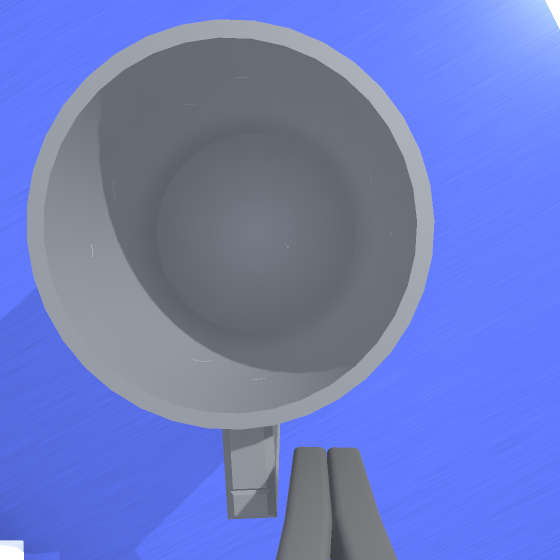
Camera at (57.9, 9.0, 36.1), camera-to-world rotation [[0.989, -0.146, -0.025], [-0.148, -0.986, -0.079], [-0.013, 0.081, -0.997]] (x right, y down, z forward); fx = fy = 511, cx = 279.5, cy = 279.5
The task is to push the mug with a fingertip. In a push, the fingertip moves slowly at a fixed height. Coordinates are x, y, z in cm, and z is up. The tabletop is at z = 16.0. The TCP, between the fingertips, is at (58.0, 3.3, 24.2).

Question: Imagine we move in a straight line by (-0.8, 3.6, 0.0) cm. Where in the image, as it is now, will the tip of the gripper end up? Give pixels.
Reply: (270, 329)

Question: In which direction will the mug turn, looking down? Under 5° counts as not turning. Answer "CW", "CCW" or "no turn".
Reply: no turn
